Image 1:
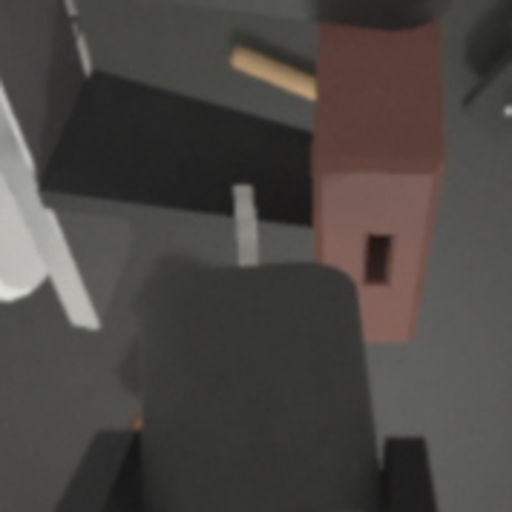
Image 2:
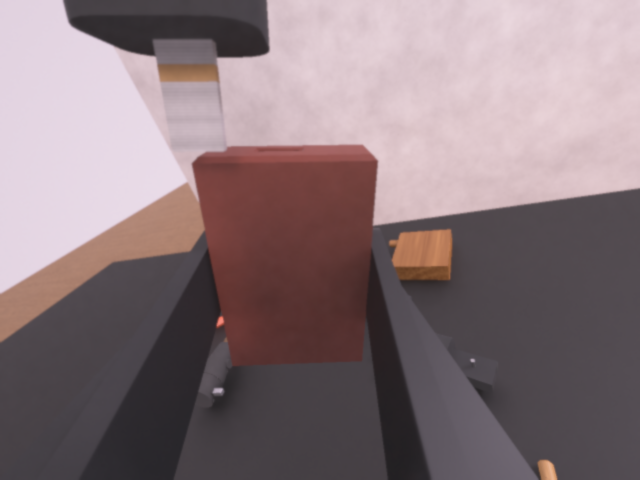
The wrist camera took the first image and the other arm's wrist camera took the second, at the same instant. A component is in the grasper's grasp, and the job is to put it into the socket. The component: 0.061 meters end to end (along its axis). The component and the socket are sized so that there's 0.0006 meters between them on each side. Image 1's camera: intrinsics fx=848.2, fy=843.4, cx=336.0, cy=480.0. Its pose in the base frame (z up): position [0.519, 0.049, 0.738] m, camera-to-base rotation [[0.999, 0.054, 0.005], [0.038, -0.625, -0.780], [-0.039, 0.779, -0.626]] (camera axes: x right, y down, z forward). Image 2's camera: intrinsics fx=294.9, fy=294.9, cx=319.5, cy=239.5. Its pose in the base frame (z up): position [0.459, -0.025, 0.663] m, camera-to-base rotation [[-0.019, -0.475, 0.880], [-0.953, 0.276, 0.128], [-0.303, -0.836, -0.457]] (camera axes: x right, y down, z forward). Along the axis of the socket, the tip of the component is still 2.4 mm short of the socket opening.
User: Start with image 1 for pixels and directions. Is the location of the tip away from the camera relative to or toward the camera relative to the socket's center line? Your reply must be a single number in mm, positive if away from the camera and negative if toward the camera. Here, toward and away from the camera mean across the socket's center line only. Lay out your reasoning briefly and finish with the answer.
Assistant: Image 1: tip at (246, 211), socket at (377, 261)
Image 2: tip at (200, 151), socket at (279, 149)
Let g be the gap along the axis, d the offset away from image 1's camera, and s the offset to the right in image 1
s ≈ -15.1 mm
In image 1 it looks -5.3 mm out along the axis: 0.81 g + 0.59 d + 0.05 s = -5.3
In image 2 it looks -12.9 mm across the axis (right is positive): 0.99 d + 0.14 s = -12.9
Solving: g = 2.3 mm, d = -10.9 mm
So: -10.9
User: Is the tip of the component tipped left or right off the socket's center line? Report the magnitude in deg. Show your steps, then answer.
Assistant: Tip at (246, 211)
30 mm back along its center line: (264, 469)
If it were straight, that would be at (226, 470)
The difference has a component of 38.3 px right
At about 10.69 px/mm, that's 38.3 / 10.69 = 3.6 mm
Its tail end leans asin(3.6 / 30) = 7° that way, so its tip points left
So: Left, 7 degrees
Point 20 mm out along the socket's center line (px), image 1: (376, 410)
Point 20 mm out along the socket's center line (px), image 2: (271, 36)
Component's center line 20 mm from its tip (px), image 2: (179, 3)
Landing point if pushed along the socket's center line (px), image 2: (202, 166)
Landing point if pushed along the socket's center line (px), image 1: (247, 193)
